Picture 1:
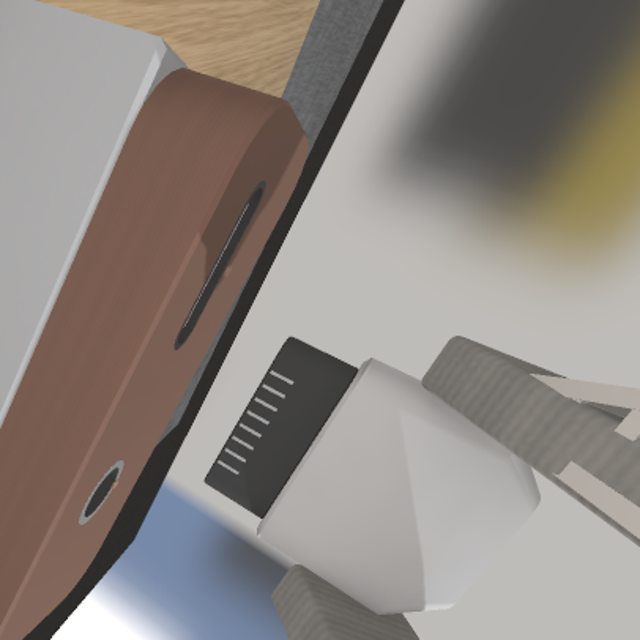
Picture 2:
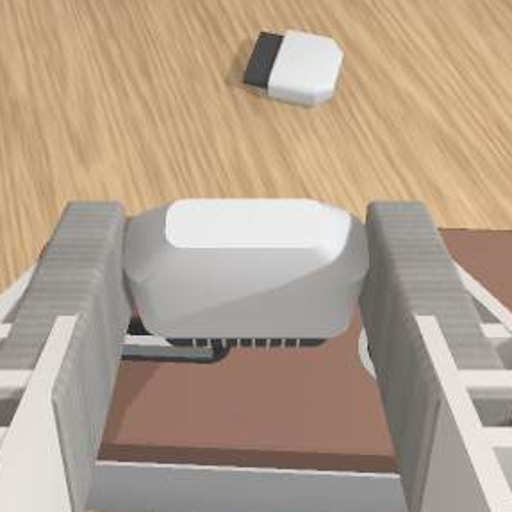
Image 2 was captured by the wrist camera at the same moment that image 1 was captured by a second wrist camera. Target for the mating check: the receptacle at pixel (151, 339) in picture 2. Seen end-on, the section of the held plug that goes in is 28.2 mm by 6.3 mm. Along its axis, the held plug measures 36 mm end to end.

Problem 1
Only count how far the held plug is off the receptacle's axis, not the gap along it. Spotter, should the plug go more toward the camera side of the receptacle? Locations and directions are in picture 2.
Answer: No

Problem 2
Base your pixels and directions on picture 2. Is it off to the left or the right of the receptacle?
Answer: right

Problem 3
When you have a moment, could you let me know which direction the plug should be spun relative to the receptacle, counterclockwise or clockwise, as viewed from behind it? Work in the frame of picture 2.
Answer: Clockwise

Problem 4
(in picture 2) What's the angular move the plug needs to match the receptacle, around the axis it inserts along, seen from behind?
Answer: 2.4 degrees clockwise
